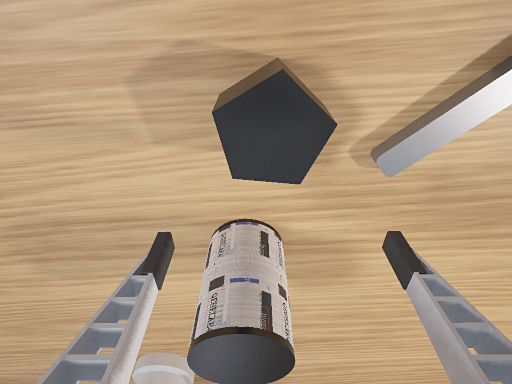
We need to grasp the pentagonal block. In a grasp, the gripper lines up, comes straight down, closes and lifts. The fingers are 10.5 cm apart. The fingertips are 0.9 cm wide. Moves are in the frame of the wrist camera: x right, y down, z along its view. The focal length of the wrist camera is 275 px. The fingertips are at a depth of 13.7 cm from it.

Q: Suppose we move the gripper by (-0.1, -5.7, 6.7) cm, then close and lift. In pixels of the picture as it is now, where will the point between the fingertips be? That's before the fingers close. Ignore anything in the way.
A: (269, 147)

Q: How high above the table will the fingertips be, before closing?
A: 1.3 cm

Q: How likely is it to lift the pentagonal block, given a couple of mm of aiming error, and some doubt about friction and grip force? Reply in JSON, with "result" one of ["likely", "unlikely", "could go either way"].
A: {"result": "likely"}

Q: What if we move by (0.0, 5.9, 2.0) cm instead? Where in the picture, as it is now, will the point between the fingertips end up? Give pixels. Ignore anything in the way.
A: (275, 336)

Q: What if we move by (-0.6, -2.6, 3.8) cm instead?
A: (263, 188)

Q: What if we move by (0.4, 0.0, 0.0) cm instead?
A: (286, 239)
